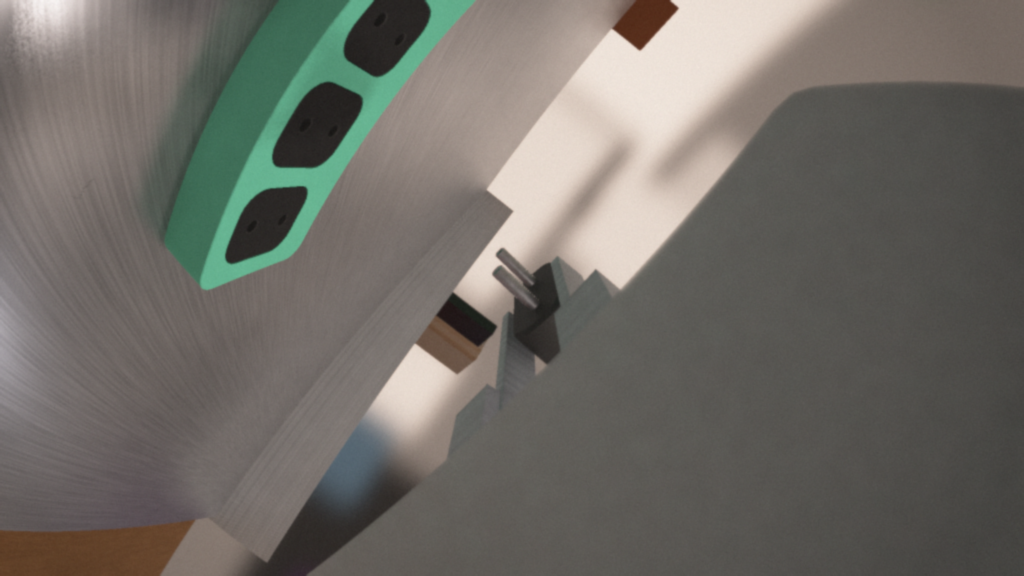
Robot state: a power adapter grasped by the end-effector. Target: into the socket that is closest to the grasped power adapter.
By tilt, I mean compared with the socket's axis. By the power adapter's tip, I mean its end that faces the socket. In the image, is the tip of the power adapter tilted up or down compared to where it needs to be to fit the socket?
up
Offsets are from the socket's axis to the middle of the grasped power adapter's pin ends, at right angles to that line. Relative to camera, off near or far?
Far
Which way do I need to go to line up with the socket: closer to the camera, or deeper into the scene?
Closer to the camera.
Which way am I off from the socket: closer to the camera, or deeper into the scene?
Deeper into the scene.
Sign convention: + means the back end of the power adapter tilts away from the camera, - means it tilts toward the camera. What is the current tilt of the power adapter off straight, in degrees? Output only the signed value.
+7
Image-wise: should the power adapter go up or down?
Down
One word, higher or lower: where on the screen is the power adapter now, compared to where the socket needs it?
higher
